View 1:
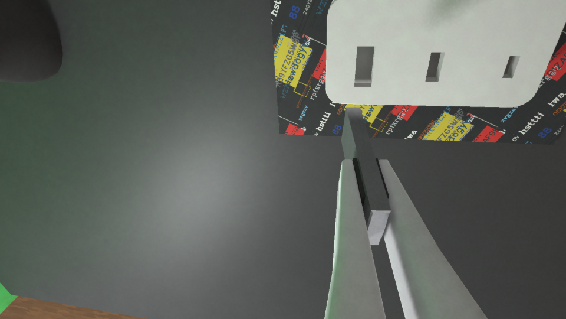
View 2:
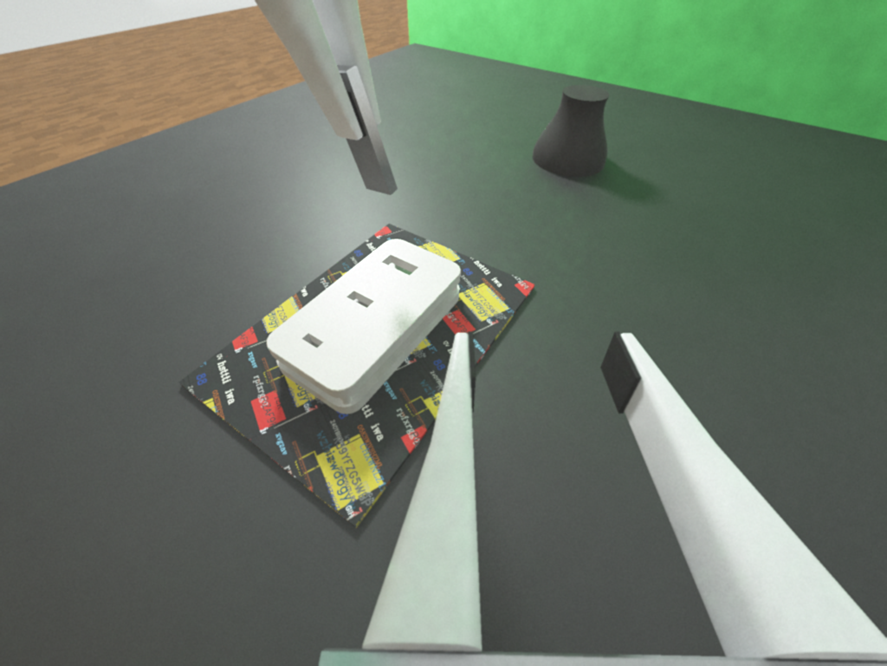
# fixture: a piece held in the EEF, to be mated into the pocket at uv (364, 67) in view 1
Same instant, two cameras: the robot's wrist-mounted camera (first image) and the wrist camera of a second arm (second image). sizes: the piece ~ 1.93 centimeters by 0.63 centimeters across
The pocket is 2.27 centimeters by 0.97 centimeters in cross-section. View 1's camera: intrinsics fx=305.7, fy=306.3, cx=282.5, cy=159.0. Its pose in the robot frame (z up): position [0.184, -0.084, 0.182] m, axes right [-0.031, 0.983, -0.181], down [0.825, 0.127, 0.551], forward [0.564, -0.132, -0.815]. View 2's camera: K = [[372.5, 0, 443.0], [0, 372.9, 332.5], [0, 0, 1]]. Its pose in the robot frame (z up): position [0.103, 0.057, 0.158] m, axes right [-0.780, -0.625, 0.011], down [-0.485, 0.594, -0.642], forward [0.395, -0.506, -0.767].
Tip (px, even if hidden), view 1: [350, 123]
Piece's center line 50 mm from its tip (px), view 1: [370, 207]
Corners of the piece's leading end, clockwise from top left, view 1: [347, 107], [358, 107], [352, 138], [342, 138]
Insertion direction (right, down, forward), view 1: [0.18, -0.55, 0.81]
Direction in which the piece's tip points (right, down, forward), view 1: [0.02, -0.68, 0.74]
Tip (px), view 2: [382, 189]
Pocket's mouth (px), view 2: [399, 264]
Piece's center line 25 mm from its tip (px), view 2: [365, 145]
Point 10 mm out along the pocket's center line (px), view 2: [398, 251]
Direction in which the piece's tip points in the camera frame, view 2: [0.20, 0.60, 0.78]
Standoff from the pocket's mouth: 43 mm
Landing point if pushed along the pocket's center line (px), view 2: [389, 251]
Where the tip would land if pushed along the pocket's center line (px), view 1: [350, 90]
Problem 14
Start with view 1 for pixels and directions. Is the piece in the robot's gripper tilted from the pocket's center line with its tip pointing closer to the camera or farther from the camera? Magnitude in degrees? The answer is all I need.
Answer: Closer, 10 degrees
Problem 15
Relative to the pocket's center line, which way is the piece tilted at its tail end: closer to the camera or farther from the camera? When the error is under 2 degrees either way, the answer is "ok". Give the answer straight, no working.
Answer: Farther
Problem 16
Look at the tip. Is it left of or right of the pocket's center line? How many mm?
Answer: Left, 9 mm
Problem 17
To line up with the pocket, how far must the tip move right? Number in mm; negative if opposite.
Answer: 9
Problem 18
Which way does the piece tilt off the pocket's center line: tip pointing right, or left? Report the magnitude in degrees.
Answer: Left, 8 degrees
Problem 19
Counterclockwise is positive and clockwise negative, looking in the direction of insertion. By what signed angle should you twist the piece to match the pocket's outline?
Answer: +3°
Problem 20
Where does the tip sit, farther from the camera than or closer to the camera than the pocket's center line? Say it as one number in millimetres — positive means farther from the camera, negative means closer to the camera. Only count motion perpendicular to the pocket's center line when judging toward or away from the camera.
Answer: 13
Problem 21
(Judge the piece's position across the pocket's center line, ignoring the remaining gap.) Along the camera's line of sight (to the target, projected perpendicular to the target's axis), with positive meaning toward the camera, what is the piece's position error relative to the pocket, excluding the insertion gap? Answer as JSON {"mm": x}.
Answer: {"mm": -13}
